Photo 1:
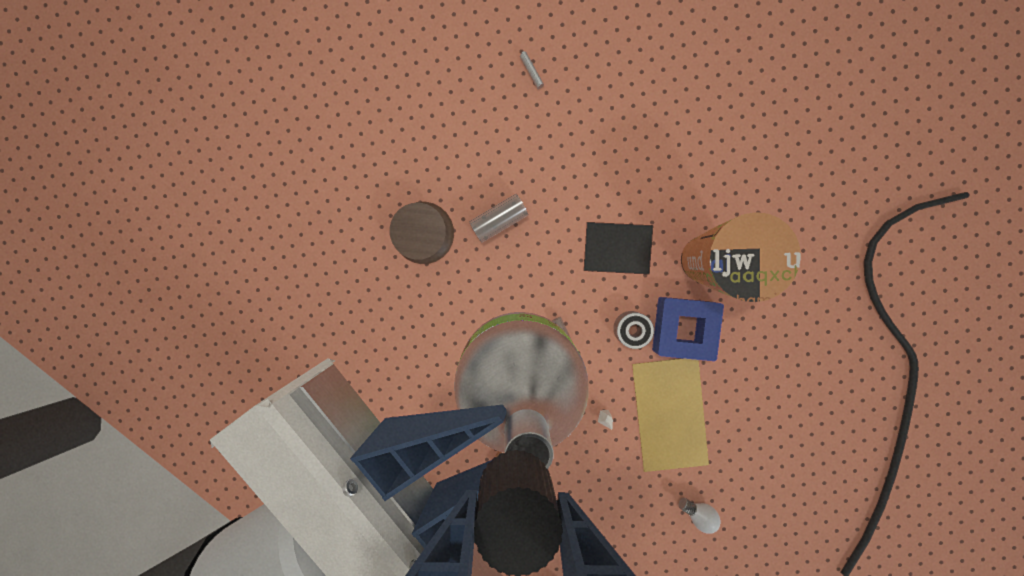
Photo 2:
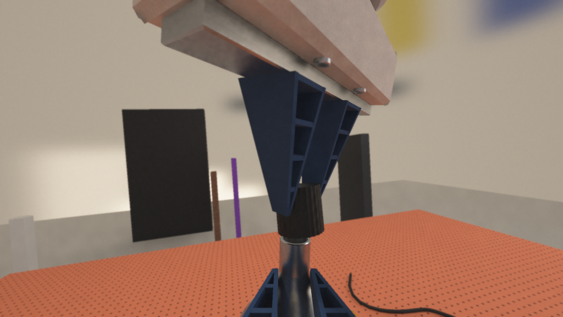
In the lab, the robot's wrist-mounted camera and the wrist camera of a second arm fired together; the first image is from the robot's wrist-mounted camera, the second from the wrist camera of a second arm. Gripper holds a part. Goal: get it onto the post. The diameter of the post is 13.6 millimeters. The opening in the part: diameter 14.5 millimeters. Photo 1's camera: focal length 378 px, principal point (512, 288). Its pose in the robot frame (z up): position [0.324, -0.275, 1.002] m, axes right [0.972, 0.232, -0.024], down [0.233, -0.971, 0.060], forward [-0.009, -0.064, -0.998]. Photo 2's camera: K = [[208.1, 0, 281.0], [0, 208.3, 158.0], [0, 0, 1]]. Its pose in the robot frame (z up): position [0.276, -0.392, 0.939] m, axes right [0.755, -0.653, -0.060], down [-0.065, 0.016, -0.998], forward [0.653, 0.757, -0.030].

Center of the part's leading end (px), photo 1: (515, 486)
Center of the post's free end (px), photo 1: (529, 455)
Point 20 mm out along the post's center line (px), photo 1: (535, 507)
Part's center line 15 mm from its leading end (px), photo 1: (517, 521)
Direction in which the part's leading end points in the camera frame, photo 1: [-0.02, 0.00, 1.00]
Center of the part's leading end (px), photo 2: (300, 230)
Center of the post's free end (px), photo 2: (295, 237)
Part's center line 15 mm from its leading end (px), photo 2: (297, 194)
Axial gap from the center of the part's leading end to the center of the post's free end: 6 mm
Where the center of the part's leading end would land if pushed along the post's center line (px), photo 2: (300, 244)
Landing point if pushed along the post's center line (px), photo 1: (515, 472)

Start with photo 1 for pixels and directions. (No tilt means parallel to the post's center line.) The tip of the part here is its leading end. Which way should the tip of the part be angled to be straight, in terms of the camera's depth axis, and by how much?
Toward the camera, 8.3°

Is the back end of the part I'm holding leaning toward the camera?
Yes.

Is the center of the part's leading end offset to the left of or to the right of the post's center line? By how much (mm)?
Left, 4 mm

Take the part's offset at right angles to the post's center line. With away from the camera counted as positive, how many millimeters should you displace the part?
-5 mm

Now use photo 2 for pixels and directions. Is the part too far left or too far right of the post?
right

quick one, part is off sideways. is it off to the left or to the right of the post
to the right
